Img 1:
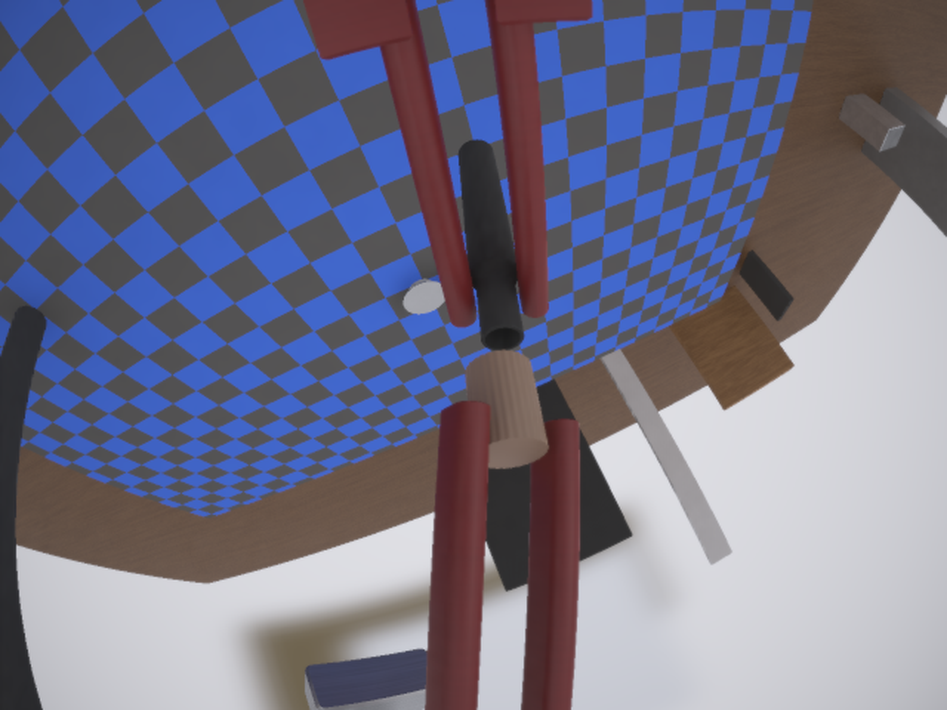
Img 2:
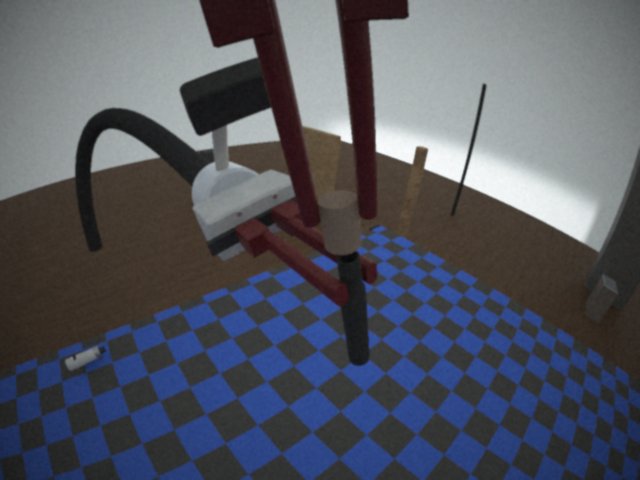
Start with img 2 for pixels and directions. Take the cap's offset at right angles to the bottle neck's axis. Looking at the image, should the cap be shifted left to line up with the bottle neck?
No
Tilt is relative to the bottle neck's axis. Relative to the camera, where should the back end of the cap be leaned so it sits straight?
Toward the camera
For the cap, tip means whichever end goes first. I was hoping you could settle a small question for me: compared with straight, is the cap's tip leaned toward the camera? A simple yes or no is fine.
Yes
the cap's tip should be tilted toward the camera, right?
no
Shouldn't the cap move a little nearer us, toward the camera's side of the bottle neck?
No
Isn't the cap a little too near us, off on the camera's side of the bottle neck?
Yes
